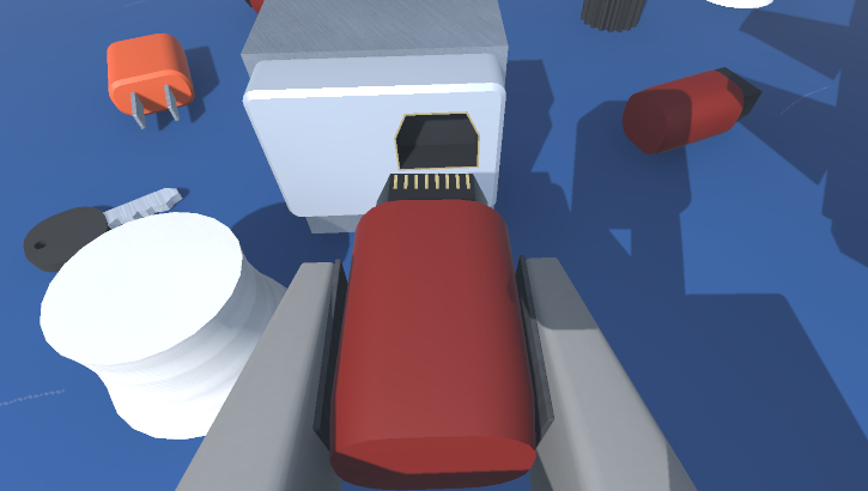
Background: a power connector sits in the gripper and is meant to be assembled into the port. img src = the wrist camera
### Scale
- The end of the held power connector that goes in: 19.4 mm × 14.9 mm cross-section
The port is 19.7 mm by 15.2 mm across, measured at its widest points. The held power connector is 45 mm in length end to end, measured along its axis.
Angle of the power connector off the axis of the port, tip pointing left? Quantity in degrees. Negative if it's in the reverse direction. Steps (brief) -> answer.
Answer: Tip at (432, 207)
30 mm back along its center line: (433, 355)
If it were straight, that would be at (436, 361)
The difference has a component of 3.0 px left
At about 7.3 px/mm, that's 3.0 / 7.3 = 0.4 mm
Its tail end leans asin(0.4 / 30) = 1° that way, so its tip points right
So: -1
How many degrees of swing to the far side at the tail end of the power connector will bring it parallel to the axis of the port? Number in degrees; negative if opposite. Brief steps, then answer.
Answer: If it were straight, the power connector would be seen about 45° from end-on
It's seen about 41° from end-on
Its tail end leans 45 - 41 = 4° to the near side, so its tip points to the far side
So: +4
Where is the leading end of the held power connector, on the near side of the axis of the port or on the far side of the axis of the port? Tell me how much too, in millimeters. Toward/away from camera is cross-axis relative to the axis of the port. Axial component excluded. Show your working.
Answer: Tip at (432, 207), port at (437, 142)
Gap along the axis ≈ 33.2 mm
Pushed straight in, it lands at (429, 100)
Its miss has a component of 42.4 px to the near side
Scale that way ≈ 3.81 px/mm
Offset = 42.4 / 3.81 = 11.1 mm
So: near side, 11.1 mm
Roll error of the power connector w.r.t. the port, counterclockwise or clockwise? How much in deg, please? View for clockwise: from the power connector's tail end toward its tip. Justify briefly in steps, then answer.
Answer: Across its tip, its midline runs from (377, 207) to (486, 207)
Matched to the port, that would run from (377, 209) to (486, 205)
So it's rolled about 2° clockwise
So: clockwise, 2°
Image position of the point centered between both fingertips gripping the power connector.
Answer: (432, 288)
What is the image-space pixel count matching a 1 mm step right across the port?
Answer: 4.1
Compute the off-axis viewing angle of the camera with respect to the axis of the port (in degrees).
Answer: 37°
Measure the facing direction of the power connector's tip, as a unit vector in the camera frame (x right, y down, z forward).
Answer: [-0.04, -0.78, 0.62]
